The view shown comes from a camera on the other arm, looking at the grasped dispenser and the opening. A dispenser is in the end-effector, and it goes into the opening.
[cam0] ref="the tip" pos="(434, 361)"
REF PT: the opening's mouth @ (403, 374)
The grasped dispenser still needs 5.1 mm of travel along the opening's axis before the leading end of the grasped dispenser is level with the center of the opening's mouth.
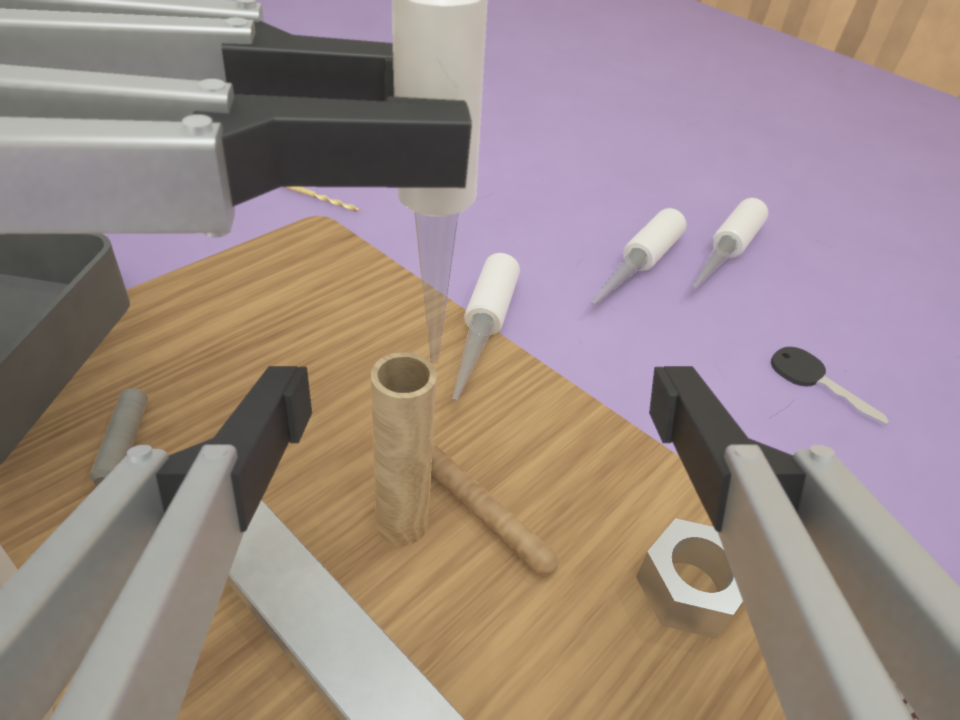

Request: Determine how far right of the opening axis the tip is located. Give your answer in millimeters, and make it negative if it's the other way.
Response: 8.7

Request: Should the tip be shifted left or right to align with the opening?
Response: Left

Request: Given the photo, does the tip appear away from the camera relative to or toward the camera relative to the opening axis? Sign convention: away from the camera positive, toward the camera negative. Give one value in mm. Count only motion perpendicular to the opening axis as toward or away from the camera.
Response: 0.6

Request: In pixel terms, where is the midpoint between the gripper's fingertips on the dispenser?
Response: (459, 113)

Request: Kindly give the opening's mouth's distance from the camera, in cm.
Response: 20.5 cm

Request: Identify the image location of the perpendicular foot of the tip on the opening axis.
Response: (404, 361)

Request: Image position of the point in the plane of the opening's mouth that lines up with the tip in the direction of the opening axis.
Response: (433, 374)
